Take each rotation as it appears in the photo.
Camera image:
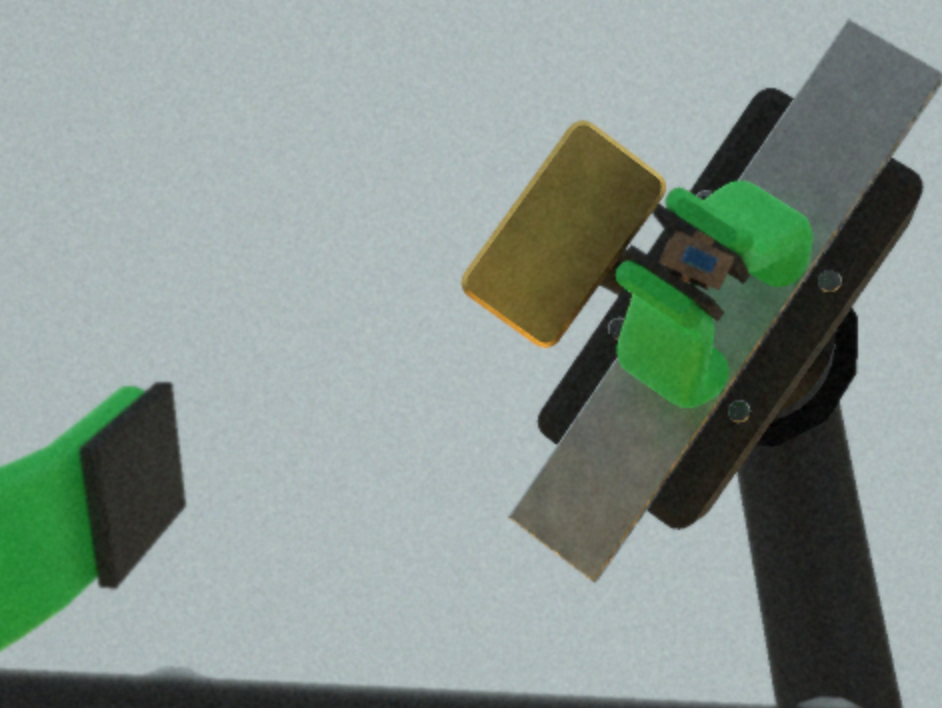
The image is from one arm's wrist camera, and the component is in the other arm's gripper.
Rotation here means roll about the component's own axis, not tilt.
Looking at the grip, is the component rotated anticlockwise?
yes
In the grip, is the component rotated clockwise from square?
no
